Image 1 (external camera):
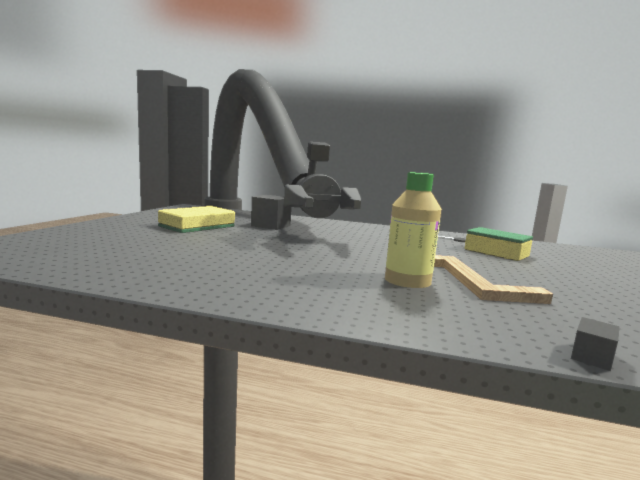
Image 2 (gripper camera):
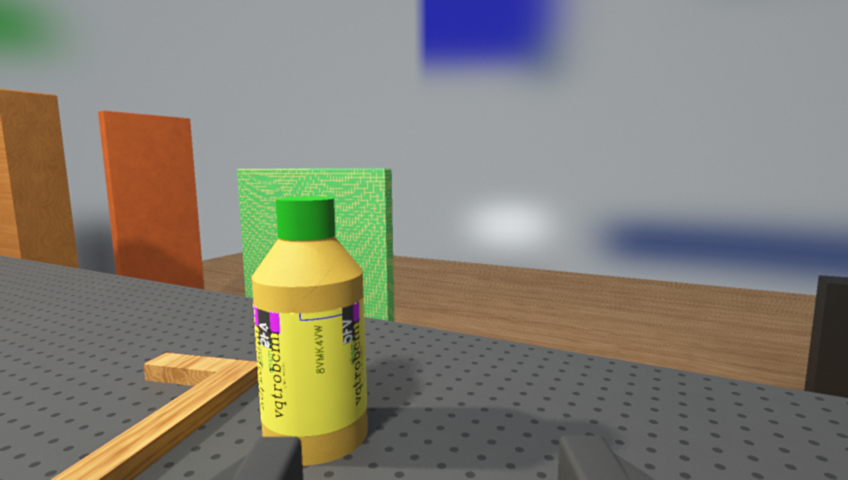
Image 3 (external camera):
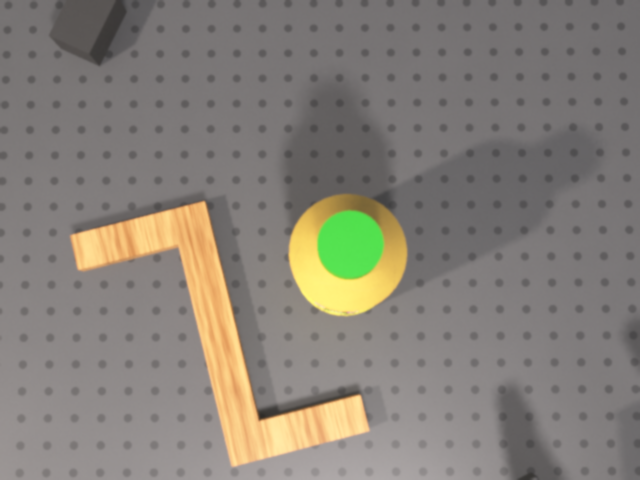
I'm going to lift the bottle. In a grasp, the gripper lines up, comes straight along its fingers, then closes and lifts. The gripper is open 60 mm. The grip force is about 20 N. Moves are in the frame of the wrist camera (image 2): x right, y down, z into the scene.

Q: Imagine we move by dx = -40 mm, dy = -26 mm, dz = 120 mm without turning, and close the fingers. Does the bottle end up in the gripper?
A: No

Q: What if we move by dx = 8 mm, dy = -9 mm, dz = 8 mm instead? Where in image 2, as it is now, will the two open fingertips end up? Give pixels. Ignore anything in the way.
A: (341, 411) and (580, 410)

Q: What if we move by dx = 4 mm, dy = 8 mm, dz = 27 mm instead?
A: (340, 445) and (544, 444)
